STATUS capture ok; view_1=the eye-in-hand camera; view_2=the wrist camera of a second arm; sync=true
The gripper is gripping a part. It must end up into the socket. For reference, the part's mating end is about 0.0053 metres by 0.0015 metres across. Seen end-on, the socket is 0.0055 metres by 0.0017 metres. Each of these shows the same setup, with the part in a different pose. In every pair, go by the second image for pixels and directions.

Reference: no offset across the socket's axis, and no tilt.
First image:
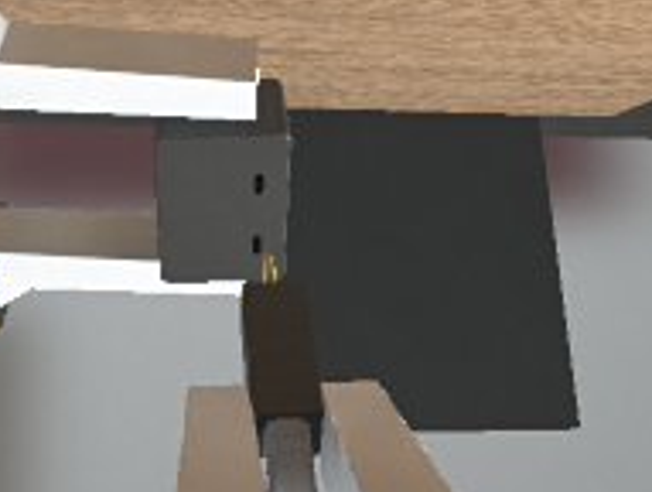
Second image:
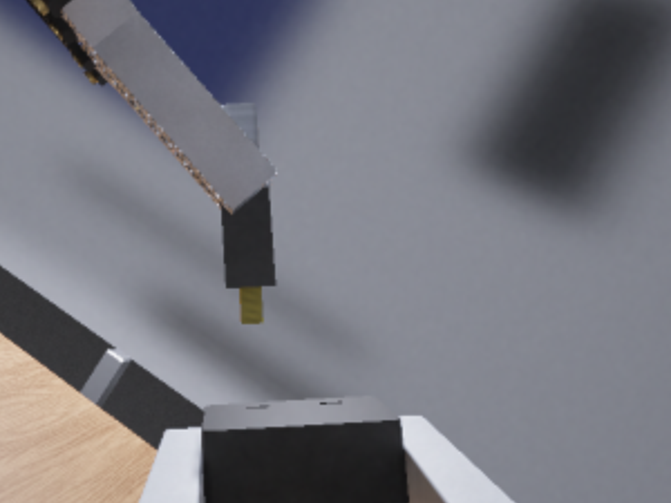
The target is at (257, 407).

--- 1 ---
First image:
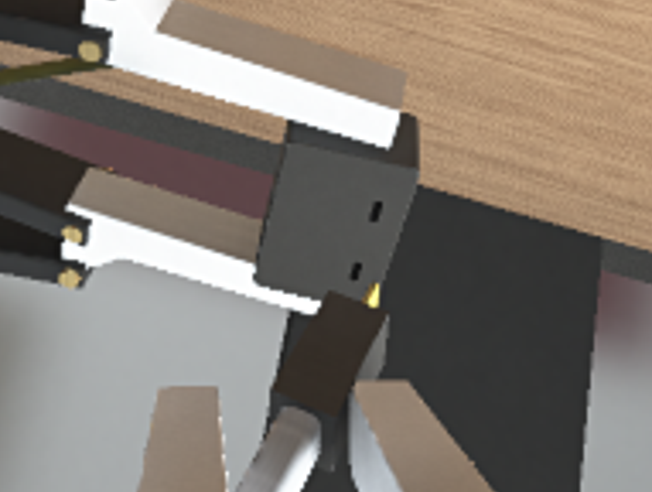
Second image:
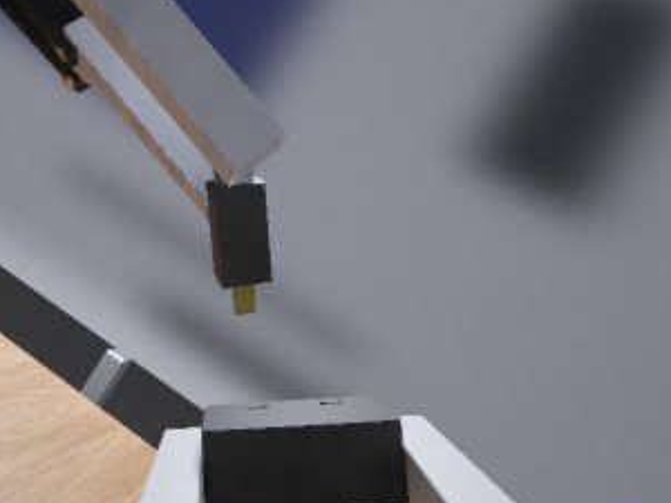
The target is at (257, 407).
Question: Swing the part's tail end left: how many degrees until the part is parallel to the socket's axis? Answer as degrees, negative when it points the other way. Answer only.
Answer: -1
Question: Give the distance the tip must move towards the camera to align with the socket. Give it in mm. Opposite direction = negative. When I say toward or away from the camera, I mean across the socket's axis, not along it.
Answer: -0.2
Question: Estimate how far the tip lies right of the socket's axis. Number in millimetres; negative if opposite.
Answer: -1.4
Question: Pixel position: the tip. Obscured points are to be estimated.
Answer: (245, 312)
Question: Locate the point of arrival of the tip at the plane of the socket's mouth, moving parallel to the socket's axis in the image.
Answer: (251, 407)
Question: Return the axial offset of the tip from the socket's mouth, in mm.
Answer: 21.4

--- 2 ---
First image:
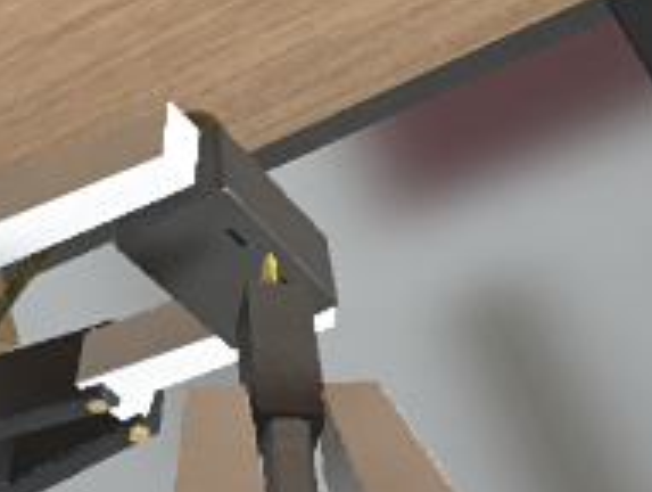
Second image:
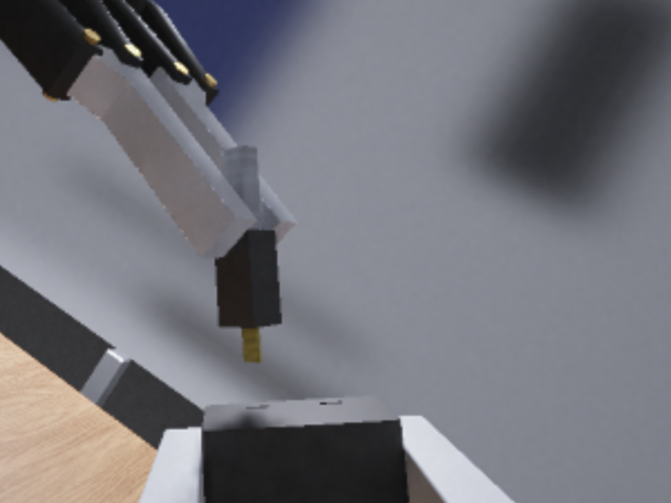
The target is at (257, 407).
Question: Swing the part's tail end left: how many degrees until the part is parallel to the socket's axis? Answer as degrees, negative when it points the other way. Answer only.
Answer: 0
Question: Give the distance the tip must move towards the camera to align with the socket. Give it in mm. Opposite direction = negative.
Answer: 5.9
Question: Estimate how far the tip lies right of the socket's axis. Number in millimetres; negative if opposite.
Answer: -0.5
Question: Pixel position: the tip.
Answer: (252, 362)
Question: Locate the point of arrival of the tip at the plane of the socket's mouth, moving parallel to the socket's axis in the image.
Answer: (255, 402)
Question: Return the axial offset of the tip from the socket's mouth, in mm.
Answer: 9.3

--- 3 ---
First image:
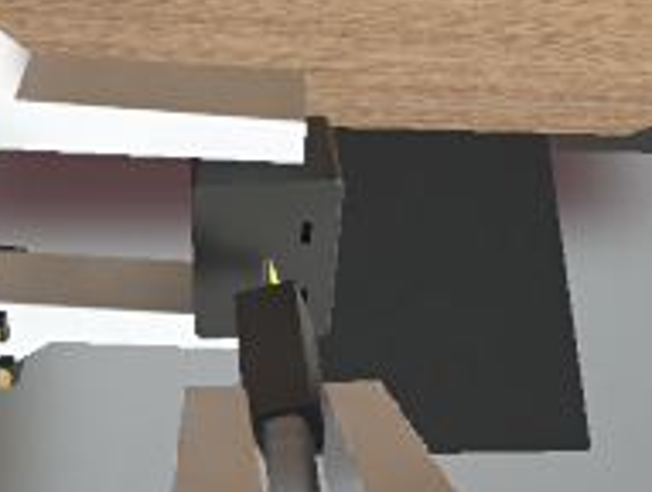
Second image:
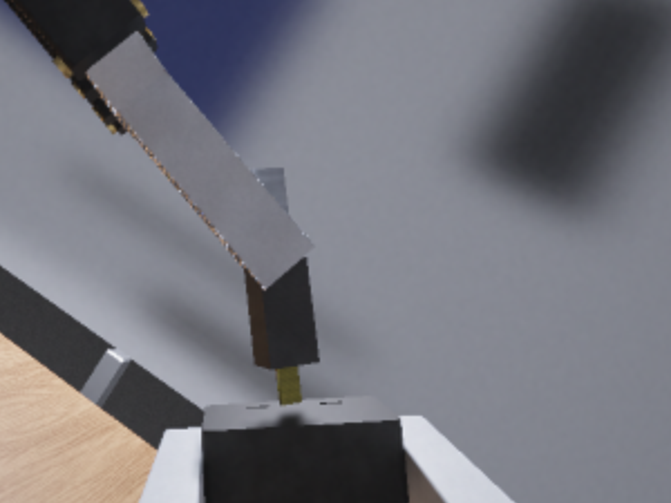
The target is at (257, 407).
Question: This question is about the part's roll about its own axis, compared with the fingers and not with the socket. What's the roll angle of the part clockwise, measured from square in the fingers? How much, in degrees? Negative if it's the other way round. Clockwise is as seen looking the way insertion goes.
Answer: -18
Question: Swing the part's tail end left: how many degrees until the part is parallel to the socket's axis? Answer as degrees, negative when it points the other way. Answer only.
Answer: -3
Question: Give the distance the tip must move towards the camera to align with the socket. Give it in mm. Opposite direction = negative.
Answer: -5.8
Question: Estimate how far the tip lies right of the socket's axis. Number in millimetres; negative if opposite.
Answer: 7.5
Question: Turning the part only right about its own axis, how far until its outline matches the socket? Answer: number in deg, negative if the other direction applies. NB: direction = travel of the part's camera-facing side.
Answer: -18
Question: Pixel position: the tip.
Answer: (290, 403)
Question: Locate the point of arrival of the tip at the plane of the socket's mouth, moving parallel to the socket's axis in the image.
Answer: (291, 411)
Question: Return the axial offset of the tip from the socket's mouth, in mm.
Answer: 1.6
